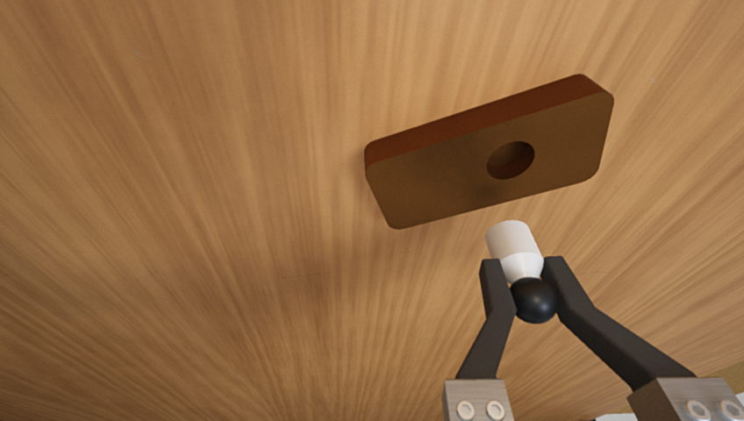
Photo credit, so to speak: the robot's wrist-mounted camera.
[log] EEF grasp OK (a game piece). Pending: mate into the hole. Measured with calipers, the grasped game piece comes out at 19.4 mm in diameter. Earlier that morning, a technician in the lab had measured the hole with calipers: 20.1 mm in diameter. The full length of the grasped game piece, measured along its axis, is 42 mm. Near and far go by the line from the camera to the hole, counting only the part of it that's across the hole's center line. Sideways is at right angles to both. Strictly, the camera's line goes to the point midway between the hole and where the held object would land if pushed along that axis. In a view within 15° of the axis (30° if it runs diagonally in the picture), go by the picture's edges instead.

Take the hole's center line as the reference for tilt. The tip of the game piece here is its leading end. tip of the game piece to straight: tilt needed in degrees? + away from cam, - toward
-3°

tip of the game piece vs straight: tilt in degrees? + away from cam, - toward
+3°

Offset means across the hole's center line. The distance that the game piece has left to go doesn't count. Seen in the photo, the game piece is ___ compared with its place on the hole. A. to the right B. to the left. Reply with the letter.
B

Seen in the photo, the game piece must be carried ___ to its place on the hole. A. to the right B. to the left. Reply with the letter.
A

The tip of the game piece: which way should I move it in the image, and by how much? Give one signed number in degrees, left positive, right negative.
3°

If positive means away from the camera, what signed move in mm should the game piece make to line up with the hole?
-25.2 mm

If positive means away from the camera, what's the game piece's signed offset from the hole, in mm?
+25.2 mm

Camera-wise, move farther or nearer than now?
Nearer
